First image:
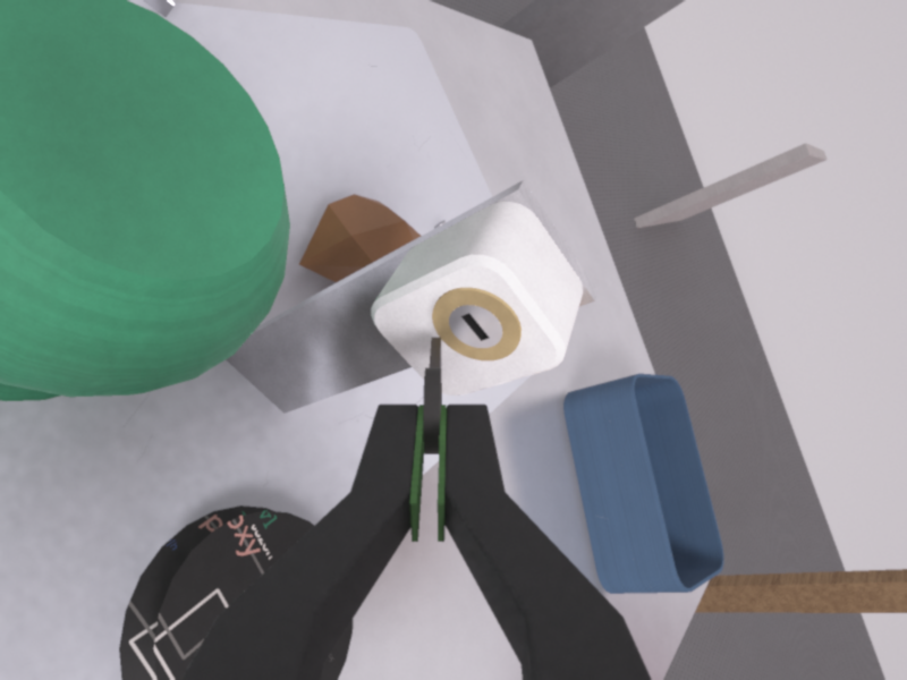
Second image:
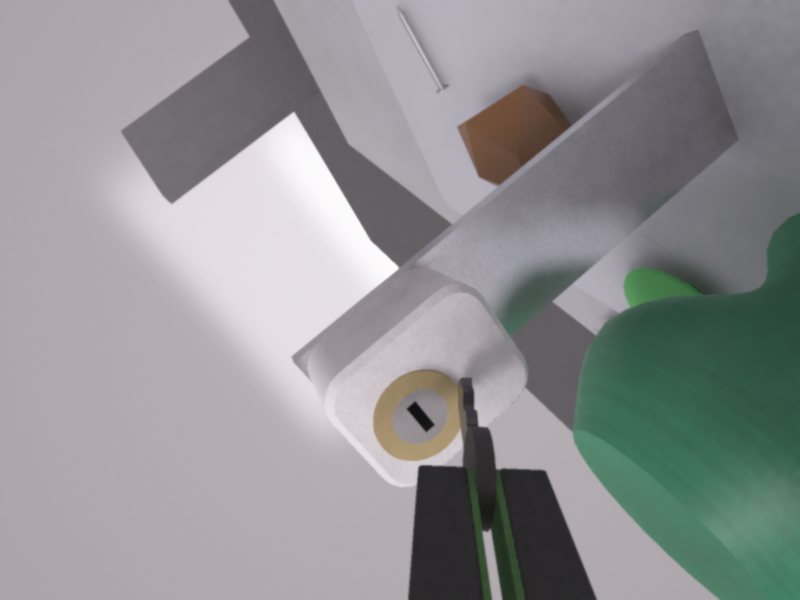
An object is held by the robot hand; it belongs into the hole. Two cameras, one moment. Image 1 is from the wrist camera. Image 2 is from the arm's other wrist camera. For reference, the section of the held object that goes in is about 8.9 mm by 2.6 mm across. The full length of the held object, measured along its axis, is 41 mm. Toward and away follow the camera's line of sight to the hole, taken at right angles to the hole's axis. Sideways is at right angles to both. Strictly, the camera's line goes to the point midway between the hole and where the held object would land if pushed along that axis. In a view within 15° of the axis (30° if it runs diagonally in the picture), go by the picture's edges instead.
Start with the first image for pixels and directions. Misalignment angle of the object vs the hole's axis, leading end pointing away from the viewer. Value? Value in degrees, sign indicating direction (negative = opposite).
21
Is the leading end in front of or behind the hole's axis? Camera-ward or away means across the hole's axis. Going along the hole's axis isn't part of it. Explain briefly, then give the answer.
The first image: leading end at (436, 346), hole at (475, 327)
The second image: leading end at (463, 384), hole at (420, 416)
Let g be the gap along the axis, d the offset away from the first image's camera, and s the offset to the right in the first image
s ≈ -7.1 mm
In the first image it looks 9.3 mm out along the axis: 0.71 g + 0.71 d + 0.02 s = 9.3
In the second image it looks 1.0 mm out along the axis: 0.54 g - 0.45 d - 0.71 s = 1.0
Solving: g = 2.0 mm, d = 11.3 mm
=> behind
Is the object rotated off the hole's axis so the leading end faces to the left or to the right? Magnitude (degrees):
left, 12 degrees
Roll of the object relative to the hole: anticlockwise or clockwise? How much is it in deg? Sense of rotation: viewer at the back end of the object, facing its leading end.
clockwise, 36 degrees
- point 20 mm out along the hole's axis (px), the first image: (450, 380)
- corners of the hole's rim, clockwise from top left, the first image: (460, 316), (469, 312), (489, 337), (481, 341)
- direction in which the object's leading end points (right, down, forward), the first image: [0.00, -0.49, 0.87]
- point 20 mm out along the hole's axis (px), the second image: (453, 455)
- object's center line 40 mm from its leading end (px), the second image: (483, 515)
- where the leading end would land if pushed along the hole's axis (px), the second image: (460, 381)
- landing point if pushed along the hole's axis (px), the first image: (439, 341)
